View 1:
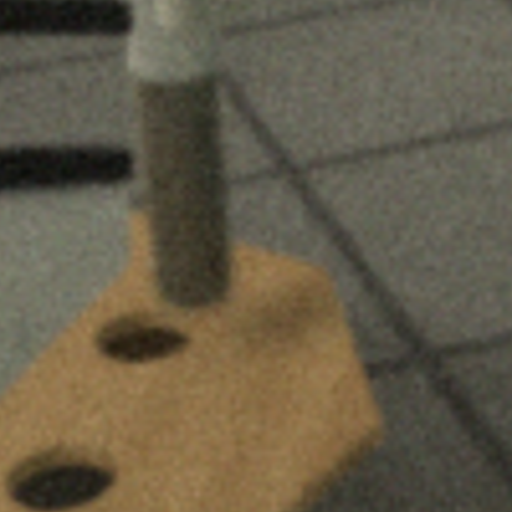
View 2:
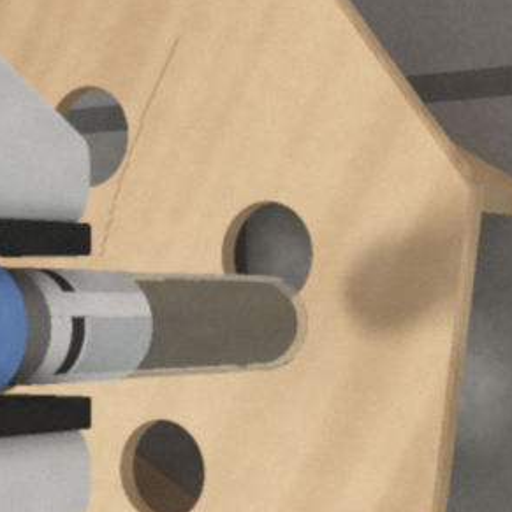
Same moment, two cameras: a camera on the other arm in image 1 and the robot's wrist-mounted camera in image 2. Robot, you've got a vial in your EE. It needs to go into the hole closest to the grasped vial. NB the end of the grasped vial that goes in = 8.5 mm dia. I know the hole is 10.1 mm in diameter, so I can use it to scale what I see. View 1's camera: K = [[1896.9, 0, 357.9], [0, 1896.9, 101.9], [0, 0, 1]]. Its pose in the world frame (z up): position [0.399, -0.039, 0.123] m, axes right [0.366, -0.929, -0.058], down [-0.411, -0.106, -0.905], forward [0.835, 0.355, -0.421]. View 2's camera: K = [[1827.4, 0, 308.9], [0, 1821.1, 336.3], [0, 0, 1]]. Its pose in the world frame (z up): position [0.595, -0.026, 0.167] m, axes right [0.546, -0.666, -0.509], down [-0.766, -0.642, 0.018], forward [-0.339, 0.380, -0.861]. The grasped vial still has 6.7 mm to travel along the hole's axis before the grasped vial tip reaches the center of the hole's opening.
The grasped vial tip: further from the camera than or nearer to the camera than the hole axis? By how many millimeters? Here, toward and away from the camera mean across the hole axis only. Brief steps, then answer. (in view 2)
View 2: tip at [270, 323], hole at [266, 254]
View 1: tip at [196, 298], hole at [143, 335]
Let g be the gap along the axis, d the offset away from view 2's camera, and s the offset downward in view 2
s ≈ 6.2 mm
In view 2 it looks -0.6 mm out along the axis: 0.53 g + 0.85 d - 0.03 s = -0.6
In view 1 it looks 2.8 mm out along the axis: 0.86 g - 0.07 d - 0.51 s = 2.8
Solving: g = 6.6 mm, d = -4.6 mm
So: 4.6 mm nearer
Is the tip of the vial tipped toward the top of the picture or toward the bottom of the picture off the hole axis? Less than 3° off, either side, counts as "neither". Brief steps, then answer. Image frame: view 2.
Tip at [270, 323]
30 mm back along its center line: [66, 326]
If it were straight, that would be at [59, 327]
The difference has a component of 1.8 px toward the top of the picture
At about 13.33 px/mm, that's 1.8 / 13.33 = 0.1 mm
Its rear end leans asin(0.1 / 30) = 0° that way
So: neither
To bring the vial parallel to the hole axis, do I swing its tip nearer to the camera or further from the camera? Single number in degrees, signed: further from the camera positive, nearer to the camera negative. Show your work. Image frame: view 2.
If it were straight, the vial would be seen about 32° from end-on
It's seen about 31° from end-on
Its rear end leans 32 - 31 = 1° nearer to the camera, so its tip points further from the camera
So: -1
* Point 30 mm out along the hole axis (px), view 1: [110, 64]
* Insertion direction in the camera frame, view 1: [0.06, 0.91, 0.42]
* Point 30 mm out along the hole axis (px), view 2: [66, 246]
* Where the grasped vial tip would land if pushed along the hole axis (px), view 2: [308, 322]
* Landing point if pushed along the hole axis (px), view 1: [202, 356]
